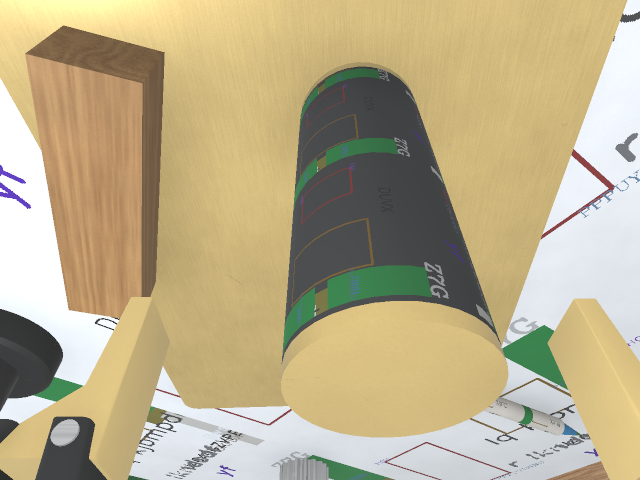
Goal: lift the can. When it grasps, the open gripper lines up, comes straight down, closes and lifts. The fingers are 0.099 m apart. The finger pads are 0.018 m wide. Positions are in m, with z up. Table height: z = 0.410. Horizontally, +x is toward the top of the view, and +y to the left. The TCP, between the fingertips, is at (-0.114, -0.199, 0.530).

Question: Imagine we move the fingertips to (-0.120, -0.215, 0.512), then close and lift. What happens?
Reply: It's held firmly, and lifts cleanly.
